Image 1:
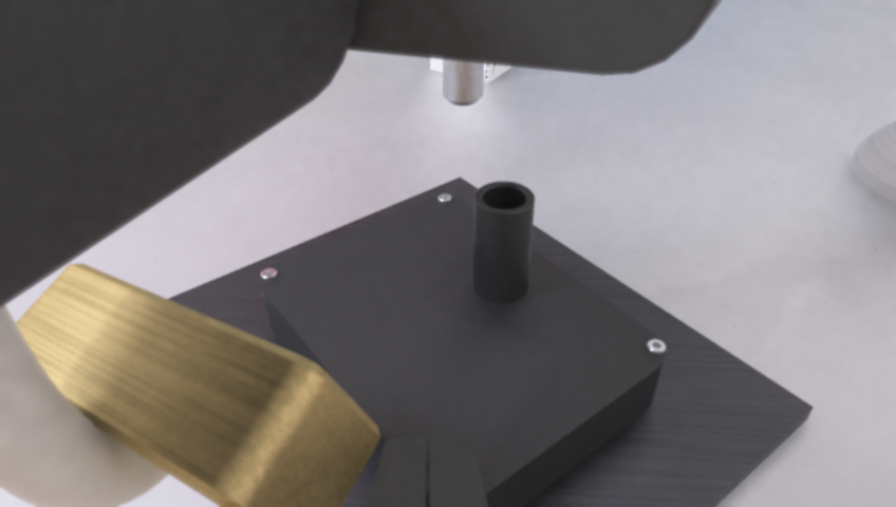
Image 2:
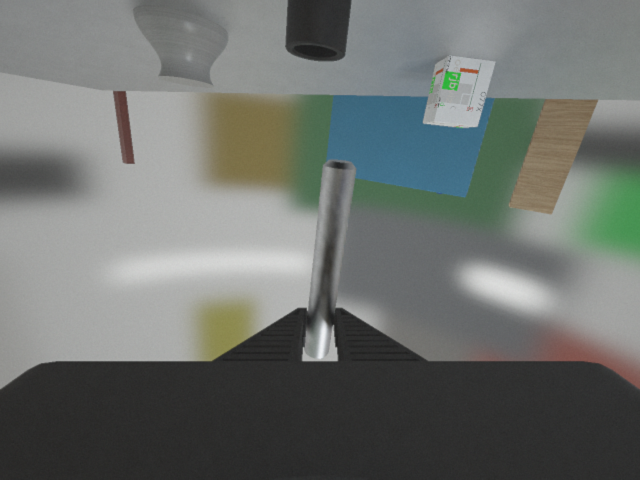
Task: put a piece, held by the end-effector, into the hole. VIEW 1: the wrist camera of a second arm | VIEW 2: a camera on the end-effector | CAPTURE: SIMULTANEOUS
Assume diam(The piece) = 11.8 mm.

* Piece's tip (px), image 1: (462, 100)
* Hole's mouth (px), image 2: (315, 53)
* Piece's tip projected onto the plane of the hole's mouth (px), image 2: (354, 52)
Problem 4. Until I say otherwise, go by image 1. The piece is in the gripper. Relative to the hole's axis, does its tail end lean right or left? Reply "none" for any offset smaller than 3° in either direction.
none
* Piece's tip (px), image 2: (340, 161)
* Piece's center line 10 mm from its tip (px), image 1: (463, 67)
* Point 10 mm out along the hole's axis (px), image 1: (505, 169)
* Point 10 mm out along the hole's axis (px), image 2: (312, 87)
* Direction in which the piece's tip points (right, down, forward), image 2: [0.10, -0.92, -0.38]
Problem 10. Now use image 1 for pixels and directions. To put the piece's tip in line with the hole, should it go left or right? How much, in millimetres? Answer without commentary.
13 mm right
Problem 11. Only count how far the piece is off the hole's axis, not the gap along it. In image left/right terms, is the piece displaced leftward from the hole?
Yes
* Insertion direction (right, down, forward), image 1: [0.02, 0.79, 0.61]
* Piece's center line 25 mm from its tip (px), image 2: (331, 228)
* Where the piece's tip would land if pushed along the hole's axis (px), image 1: (463, 194)
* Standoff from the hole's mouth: 32 mm
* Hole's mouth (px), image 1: (504, 196)
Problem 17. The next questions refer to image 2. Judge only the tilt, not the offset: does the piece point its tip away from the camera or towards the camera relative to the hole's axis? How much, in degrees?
2.2° towards
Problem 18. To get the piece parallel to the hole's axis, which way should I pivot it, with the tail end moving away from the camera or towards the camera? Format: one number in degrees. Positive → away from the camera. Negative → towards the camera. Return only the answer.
-2.2
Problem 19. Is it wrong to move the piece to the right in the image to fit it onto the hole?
Yes
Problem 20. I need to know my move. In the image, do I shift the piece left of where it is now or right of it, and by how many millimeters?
Left of it, 12 mm
